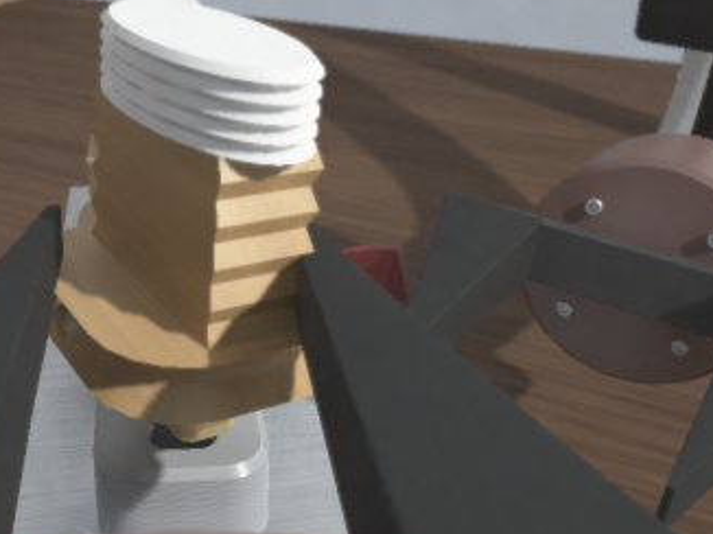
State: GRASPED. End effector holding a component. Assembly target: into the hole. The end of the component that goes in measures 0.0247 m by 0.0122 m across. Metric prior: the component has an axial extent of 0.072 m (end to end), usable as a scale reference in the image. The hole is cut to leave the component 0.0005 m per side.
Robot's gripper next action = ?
Swing the component's top 4° to the left, pivoting on its lower end. Roll it 25° clockwise, as seen from its top. Shift the component 6.6 mm further from the camera. Then push it straight in.
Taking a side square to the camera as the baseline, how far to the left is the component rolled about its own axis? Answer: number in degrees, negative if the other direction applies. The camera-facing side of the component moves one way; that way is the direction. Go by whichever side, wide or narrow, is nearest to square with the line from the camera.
-30
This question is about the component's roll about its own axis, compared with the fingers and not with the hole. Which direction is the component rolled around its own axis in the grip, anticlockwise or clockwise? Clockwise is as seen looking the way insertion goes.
Anticlockwise
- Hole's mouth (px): (181, 409)
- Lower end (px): (180, 403)
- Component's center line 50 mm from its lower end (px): (195, 160)
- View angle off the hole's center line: 54°
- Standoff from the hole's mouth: 6.2 mm
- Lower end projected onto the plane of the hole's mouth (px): (181, 429)
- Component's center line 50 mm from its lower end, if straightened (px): (176, 160)
